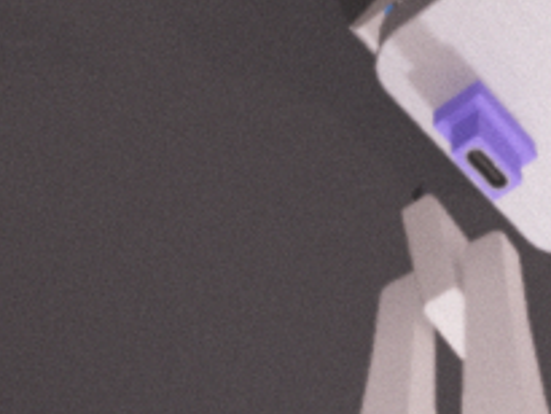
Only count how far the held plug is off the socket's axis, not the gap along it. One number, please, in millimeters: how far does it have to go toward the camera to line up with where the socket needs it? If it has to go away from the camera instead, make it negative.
+1 mm
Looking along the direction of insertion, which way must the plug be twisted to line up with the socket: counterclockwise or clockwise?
counterclockwise
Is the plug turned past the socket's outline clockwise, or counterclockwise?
clockwise
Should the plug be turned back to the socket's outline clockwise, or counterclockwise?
counterclockwise
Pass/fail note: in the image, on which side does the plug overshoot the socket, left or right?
Left
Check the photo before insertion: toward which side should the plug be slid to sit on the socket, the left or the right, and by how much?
The right, 9 mm
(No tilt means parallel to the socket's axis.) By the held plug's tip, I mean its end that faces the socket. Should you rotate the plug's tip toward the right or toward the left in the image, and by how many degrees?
Toward the right, 8°
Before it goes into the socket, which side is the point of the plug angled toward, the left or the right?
It's angled toward the left.
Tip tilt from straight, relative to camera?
7° away from the camera.
